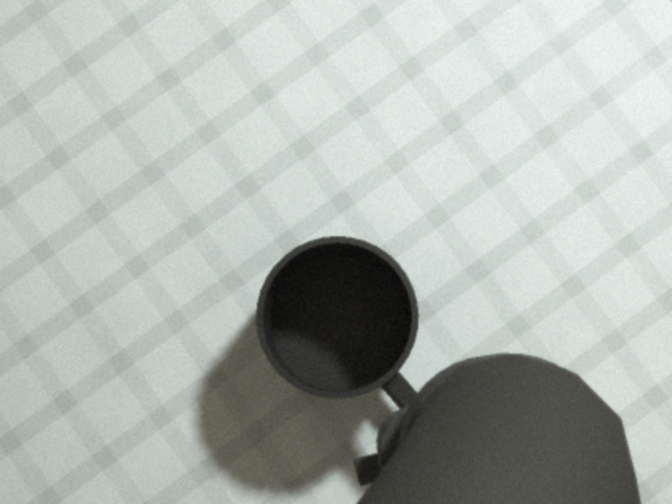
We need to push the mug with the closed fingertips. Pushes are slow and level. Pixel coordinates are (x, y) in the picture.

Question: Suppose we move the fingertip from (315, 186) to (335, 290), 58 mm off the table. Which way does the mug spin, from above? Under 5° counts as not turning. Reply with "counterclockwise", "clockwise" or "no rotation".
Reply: no rotation
